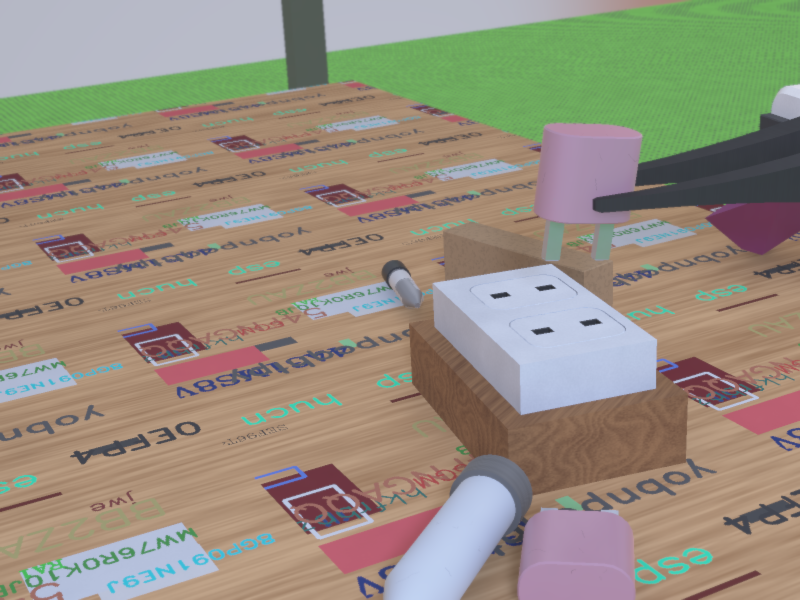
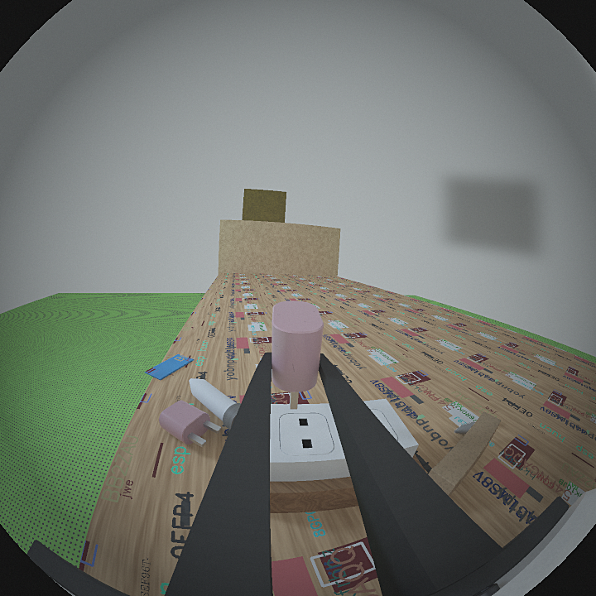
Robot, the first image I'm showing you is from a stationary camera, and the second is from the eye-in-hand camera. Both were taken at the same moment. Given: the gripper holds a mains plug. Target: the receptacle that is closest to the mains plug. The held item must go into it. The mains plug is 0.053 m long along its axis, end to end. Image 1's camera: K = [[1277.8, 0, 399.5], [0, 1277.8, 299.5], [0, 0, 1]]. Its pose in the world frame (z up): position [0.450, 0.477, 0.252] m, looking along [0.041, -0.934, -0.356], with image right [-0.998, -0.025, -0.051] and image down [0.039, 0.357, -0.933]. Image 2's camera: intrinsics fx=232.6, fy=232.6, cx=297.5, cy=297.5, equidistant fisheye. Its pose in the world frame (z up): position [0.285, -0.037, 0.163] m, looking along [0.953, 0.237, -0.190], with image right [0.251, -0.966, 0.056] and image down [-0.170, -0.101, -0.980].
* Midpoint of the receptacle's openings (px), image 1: [566, 326]
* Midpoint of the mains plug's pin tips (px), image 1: [575, 259]
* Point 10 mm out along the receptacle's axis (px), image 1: [566, 304]
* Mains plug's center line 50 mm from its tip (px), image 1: [592, 136]
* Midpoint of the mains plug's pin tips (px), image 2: [292, 393]
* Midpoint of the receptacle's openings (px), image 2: [305, 432]
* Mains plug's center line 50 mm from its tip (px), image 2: [296, 318]
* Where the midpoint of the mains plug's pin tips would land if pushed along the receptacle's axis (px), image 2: [290, 431]
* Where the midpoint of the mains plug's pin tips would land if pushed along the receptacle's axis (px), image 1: [575, 335]
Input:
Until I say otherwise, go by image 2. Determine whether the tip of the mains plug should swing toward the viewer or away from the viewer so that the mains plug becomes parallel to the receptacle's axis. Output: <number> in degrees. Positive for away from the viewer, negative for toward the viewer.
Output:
-8
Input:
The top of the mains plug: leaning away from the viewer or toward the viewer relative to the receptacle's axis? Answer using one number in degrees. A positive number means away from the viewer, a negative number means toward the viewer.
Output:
-8
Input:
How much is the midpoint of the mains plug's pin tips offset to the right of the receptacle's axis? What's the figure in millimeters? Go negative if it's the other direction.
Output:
-10.2
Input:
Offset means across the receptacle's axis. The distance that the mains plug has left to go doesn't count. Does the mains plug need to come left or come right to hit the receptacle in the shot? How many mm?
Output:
Right, 10.2 mm
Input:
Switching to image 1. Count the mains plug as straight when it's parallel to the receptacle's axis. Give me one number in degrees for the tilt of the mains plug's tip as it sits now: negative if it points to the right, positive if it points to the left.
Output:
+8°
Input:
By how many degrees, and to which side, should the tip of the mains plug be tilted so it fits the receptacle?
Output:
8° to the right
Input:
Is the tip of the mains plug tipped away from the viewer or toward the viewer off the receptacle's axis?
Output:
Toward
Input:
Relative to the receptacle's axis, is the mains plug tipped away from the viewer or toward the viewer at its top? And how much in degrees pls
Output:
Away, 3°
